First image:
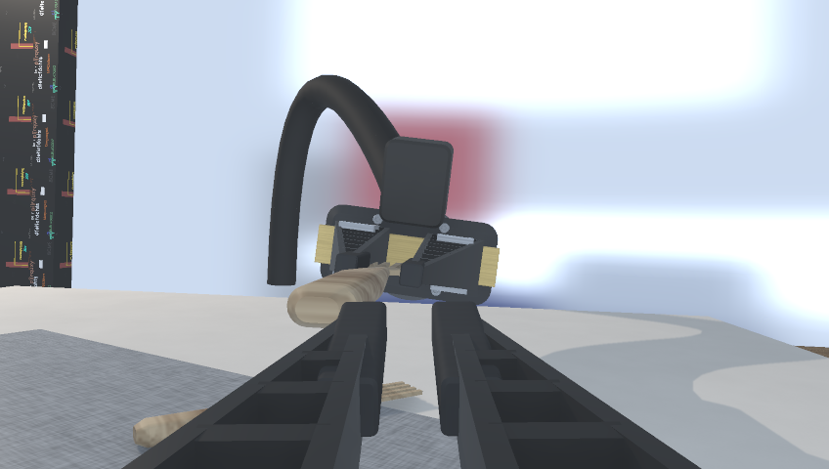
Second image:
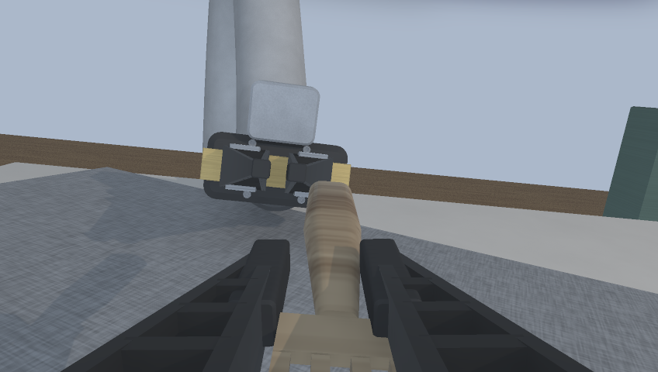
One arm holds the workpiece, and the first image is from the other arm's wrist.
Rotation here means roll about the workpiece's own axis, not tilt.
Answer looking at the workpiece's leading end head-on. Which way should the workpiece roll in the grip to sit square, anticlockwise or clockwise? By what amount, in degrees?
clockwise, 5 deg
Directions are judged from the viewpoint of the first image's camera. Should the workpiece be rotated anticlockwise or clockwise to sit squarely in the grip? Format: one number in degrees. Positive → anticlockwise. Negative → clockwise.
-5
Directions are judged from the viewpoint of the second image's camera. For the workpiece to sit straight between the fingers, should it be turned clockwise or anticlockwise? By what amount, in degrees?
anticlockwise, 5 deg
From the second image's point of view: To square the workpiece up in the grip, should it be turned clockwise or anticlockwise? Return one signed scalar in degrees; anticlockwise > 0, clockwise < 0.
5
